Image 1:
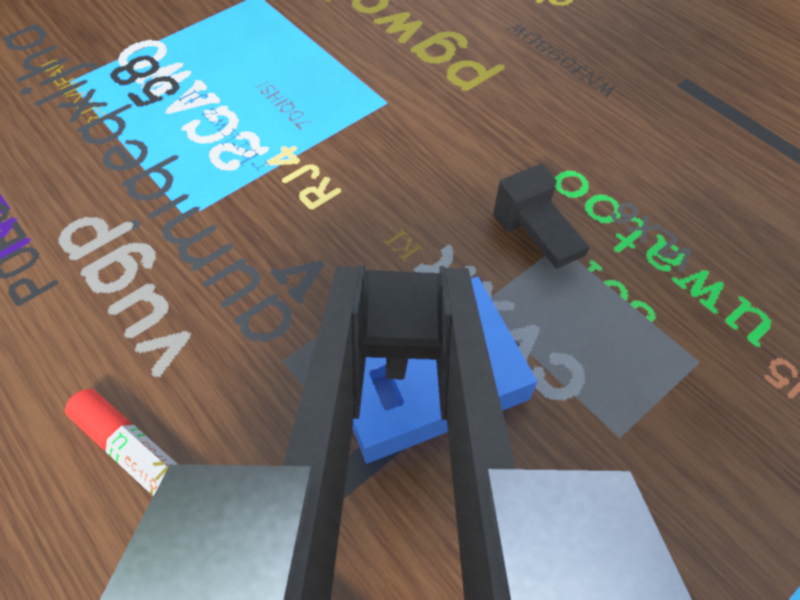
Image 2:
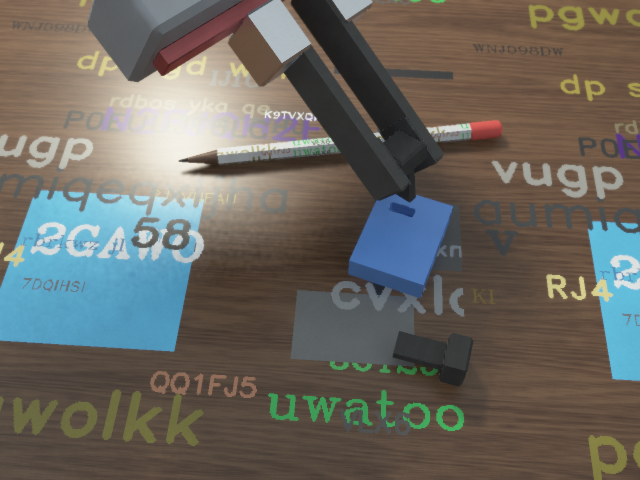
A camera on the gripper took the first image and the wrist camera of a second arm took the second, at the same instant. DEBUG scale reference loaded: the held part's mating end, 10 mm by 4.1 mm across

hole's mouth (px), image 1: x=386, y=387
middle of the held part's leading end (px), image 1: x=395, y=356
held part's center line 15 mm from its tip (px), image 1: x=399, y=331
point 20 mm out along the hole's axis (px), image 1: x=385, y=345
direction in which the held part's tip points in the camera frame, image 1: [-0.05, 0.40, 0.92]
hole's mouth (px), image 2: x=402, y=209
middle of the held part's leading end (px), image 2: x=403, y=194
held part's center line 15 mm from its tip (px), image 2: x=401, y=168
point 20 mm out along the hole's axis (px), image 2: x=406, y=178
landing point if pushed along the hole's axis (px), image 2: x=400, y=213
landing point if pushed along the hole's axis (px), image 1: x=395, y=383
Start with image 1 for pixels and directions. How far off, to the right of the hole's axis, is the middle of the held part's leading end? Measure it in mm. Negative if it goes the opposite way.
2
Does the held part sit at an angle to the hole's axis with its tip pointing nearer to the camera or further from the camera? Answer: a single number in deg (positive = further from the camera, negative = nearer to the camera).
8
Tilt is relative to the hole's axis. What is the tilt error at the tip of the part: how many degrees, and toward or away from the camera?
8° away from the camera
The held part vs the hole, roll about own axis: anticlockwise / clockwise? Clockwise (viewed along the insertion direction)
clockwise
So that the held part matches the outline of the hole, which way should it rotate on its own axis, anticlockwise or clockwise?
anticlockwise
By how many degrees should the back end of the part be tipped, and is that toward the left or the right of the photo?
3°, toward the left.
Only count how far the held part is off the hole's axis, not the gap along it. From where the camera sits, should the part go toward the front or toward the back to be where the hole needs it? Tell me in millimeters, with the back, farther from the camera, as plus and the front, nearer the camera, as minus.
-1 mm
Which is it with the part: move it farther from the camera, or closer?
Move it closer to the camera, 1 mm.
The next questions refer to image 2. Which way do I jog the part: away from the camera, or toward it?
away
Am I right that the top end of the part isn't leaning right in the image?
Yes
